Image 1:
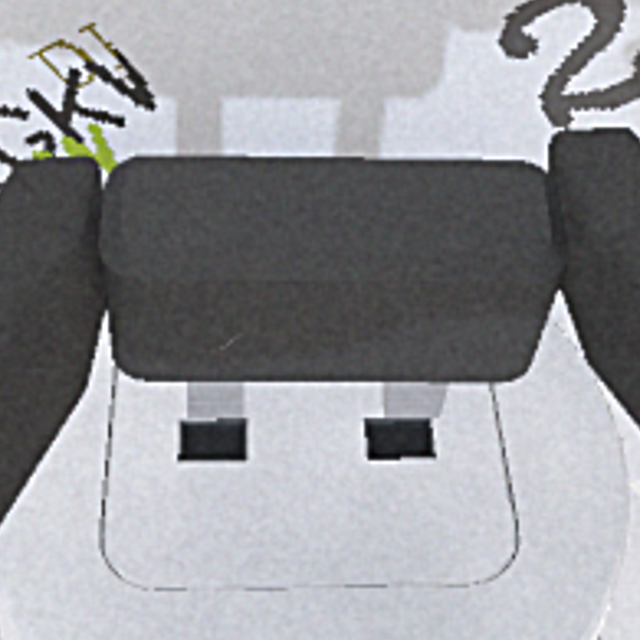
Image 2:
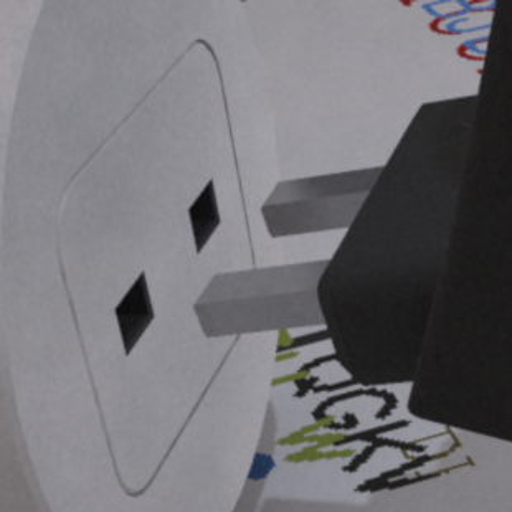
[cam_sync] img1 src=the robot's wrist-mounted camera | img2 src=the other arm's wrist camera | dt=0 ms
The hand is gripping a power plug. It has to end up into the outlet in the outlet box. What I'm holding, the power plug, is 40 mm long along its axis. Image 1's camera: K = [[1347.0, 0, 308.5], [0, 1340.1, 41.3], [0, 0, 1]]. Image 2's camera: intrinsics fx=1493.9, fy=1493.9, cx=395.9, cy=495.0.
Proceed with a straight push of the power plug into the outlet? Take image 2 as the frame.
Not yet. Tilt the power plug's tail end 8° toward the bottom of the picture and 5° away from the viewer, pivoting on its leading end. Move the power plug 1 mm toward the bottom of the picture and 1 mm away from the viewer. Then guide it straight in.
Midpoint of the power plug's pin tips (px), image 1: (313, 403)
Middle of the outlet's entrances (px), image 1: (306, 438)
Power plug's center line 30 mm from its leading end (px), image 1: (330, 261)
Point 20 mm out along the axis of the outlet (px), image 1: (315, 330)
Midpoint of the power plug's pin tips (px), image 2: (240, 255)
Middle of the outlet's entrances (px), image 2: (171, 262)
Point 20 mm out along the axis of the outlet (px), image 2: (342, 267)
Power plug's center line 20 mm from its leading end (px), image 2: (411, 232)
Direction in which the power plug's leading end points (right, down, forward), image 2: [-0.93, 0.06, 0.35]
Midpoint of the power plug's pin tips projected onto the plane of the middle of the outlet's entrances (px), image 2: (168, 253)
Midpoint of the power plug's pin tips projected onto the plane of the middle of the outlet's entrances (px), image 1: (310, 448)
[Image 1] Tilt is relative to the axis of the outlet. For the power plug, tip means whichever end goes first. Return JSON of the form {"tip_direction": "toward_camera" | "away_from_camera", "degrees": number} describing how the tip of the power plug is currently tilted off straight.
{"tip_direction": "away_from_camera", "degrees": 10}
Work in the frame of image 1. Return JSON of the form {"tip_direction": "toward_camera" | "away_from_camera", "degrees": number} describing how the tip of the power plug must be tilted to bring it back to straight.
{"tip_direction": "toward_camera", "degrees": 10}
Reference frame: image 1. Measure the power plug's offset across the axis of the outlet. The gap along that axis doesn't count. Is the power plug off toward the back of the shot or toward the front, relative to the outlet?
Toward the front
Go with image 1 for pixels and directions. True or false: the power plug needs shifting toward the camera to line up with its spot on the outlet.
False
